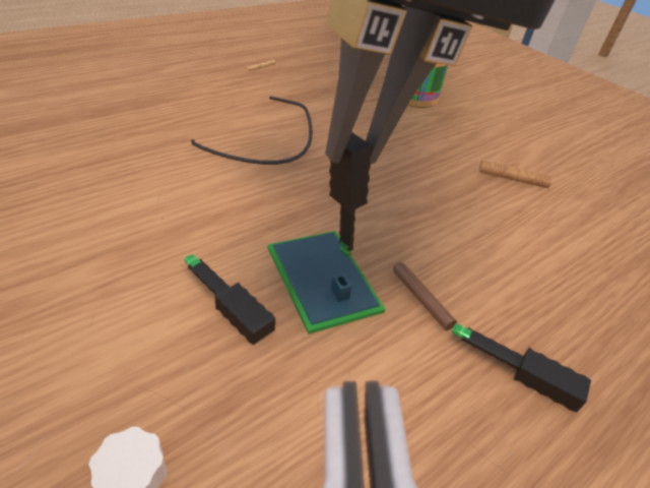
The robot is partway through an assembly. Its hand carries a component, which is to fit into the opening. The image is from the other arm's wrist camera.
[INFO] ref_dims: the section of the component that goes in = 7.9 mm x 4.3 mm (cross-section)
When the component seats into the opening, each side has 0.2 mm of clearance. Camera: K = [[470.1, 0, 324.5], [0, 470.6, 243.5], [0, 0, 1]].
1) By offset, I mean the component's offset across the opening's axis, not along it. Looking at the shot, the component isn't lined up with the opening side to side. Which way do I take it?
Right

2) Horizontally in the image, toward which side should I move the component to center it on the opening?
The right.

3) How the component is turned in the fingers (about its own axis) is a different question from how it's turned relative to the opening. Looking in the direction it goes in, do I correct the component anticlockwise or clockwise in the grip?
clockwise

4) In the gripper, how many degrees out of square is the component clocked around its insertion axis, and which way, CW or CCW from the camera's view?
14.0° CCW

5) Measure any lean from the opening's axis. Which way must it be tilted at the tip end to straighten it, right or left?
left

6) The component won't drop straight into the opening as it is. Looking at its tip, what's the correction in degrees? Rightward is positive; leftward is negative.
-5.6°

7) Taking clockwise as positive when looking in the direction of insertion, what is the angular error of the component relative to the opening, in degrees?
-14.0°

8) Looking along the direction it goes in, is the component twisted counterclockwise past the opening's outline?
Yes.

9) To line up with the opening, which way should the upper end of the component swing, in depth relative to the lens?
Away from the lens

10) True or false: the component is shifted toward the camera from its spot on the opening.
False

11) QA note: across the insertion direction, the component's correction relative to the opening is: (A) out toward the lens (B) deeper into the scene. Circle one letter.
A

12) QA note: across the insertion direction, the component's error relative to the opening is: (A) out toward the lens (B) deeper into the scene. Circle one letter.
B
